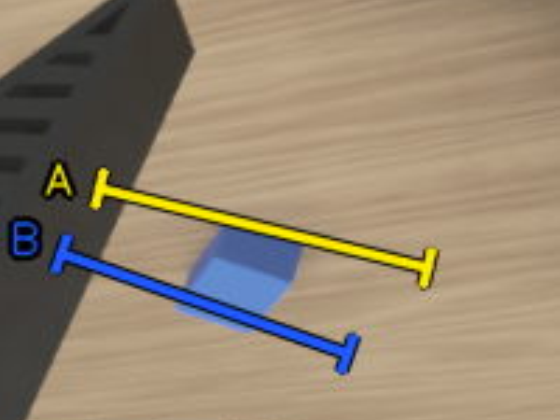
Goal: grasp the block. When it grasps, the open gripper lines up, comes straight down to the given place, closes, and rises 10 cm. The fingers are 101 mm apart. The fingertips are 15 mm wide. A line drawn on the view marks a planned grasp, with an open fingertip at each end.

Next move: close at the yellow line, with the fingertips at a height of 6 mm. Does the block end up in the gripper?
No.
